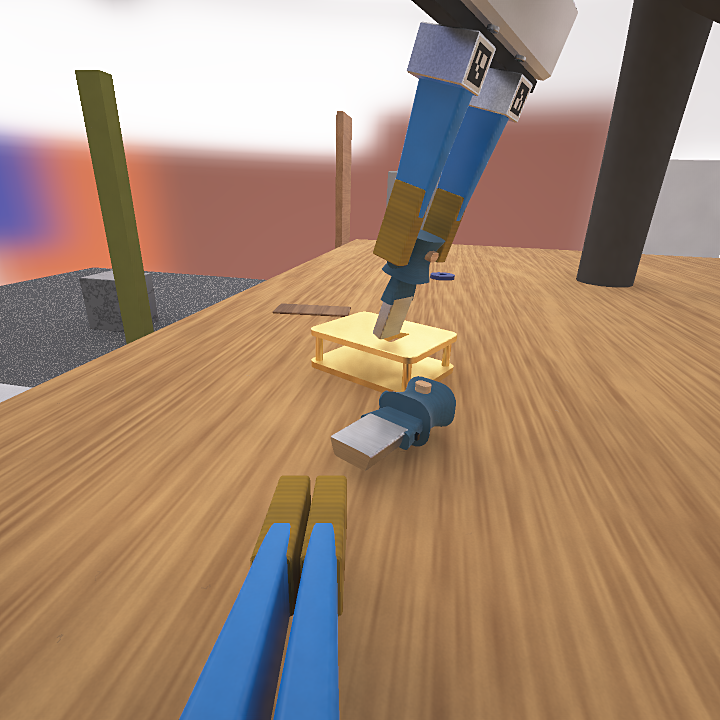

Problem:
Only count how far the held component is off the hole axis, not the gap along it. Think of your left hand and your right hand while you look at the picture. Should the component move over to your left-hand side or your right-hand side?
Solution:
It should move over to the right-hand side.
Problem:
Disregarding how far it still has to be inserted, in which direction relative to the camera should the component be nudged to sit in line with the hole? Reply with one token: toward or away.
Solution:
away
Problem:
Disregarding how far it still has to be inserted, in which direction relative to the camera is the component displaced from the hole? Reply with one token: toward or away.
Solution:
toward
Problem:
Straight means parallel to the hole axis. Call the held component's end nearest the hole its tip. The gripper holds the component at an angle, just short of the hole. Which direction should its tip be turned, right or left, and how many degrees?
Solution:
Right, 15 degrees
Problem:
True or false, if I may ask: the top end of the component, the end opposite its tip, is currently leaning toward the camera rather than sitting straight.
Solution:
True
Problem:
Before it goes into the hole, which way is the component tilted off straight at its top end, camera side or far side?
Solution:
Camera side
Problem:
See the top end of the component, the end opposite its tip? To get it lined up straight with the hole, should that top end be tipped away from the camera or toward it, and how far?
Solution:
Away from the camera, 6 degrees.
